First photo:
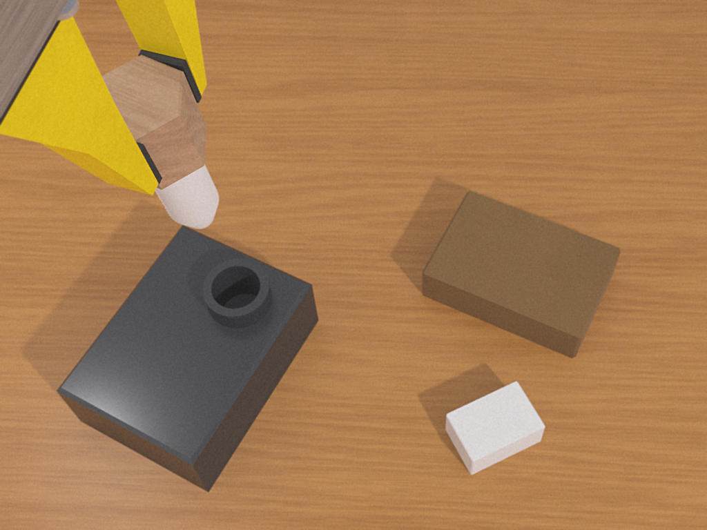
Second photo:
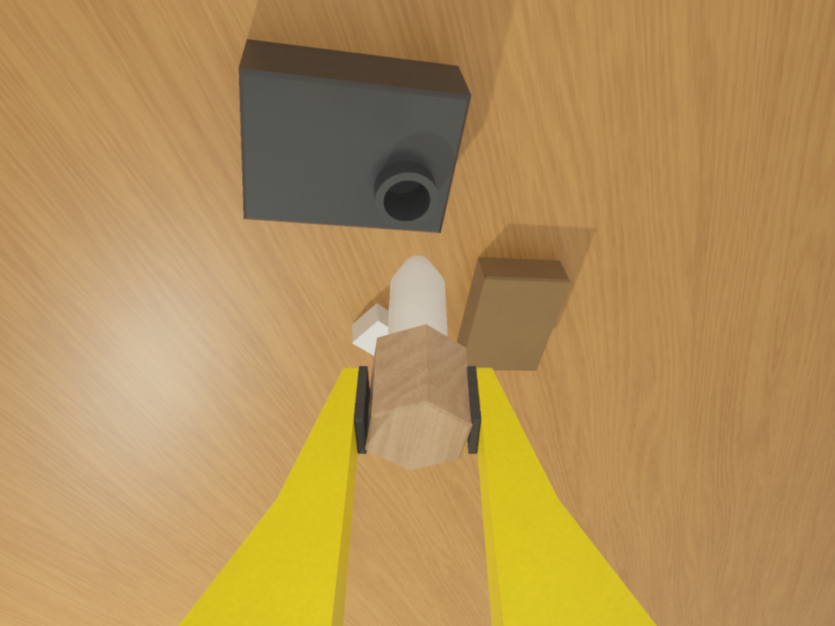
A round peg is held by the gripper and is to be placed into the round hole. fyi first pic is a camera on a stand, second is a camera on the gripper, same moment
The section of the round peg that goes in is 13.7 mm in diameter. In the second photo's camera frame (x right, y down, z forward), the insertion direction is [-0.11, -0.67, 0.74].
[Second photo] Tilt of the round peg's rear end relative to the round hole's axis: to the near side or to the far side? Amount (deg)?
1 deg to the near side
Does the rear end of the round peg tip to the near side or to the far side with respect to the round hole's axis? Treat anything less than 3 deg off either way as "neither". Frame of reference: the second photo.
neither
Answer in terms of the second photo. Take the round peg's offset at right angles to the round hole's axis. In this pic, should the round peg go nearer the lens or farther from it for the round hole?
Farther
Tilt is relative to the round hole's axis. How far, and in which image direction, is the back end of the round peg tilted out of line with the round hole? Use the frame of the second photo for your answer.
6° to the left
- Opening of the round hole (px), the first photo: [235, 287]
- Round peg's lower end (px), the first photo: [200, 216]
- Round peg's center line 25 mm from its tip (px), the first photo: [175, 168]
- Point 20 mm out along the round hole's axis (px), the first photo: [224, 251]
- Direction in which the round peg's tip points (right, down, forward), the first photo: [0.10, 0.42, 0.90]
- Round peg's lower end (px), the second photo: [417, 266]
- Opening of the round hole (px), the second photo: [407, 201]
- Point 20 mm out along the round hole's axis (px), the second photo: [414, 238]
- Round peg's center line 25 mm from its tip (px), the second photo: [417, 332]
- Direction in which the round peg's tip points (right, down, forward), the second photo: [0.00, -0.67, 0.75]
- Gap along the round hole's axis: 37 mm
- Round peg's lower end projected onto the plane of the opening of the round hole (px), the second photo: [403, 192]
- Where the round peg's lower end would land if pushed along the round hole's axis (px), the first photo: [224, 286]
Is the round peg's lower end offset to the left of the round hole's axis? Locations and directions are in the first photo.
Yes
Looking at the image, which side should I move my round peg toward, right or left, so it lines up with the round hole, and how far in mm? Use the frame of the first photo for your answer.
Right, 3 mm
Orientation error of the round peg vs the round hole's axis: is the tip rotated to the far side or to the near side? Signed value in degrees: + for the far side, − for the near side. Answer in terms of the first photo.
5
